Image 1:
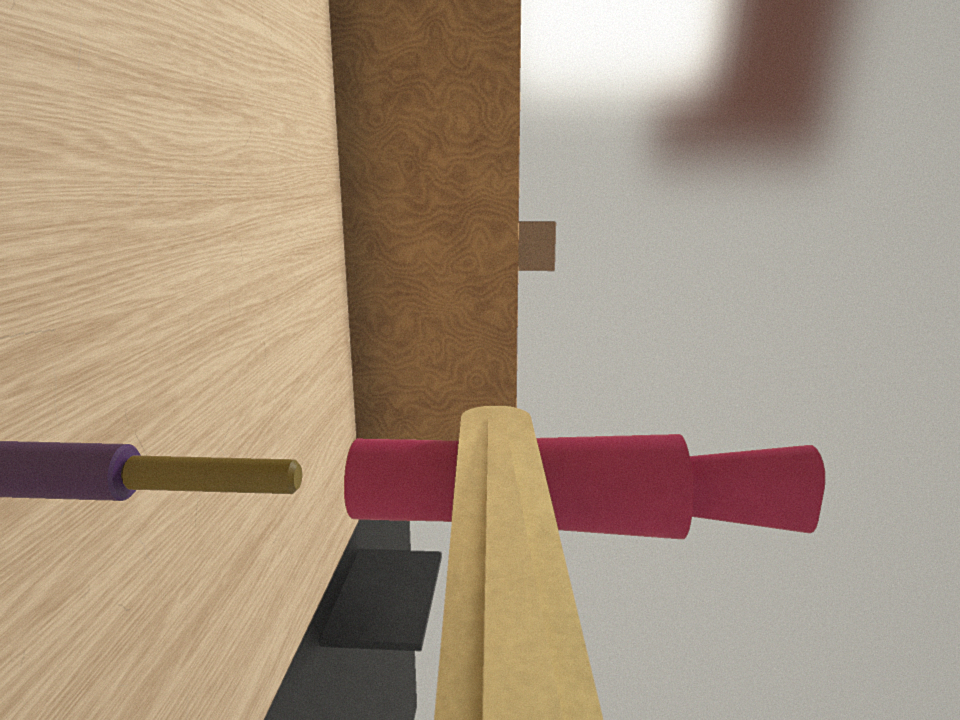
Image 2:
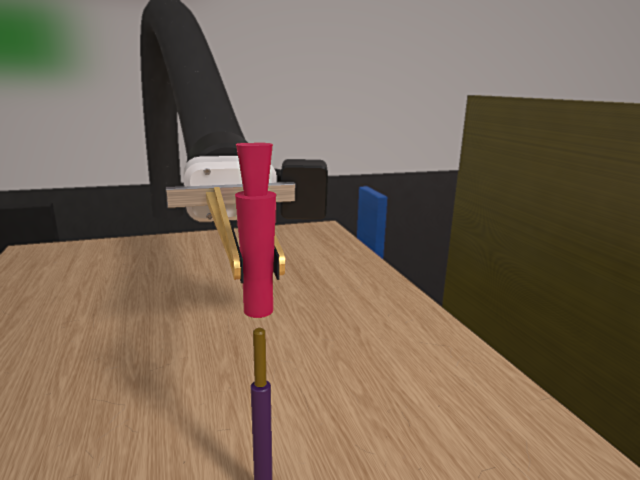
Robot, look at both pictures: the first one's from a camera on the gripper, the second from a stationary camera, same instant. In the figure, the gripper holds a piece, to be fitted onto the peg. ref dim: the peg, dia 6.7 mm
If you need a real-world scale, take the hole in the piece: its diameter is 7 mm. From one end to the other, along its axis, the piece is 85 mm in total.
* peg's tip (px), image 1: [298, 476]
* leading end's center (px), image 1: [354, 478]
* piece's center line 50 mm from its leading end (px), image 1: [615, 484]
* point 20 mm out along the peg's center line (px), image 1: [399, 479]
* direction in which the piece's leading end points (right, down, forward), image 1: [-1.00, -0.01, 0.07]
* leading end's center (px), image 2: [258, 311]
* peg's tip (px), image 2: [259, 329]
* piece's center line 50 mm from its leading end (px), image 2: [256, 218]
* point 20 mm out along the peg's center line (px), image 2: [258, 295]
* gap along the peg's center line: 11.1 mm
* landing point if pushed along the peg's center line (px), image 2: [259, 329]
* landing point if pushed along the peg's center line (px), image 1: [298, 476]

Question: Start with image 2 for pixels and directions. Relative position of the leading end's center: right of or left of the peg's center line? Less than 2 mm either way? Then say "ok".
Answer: ok

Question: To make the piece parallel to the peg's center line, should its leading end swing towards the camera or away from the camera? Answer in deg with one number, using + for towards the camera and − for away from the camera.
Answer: 0

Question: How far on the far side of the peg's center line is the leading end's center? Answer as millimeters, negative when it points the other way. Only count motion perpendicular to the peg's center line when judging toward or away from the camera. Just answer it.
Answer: 0.0
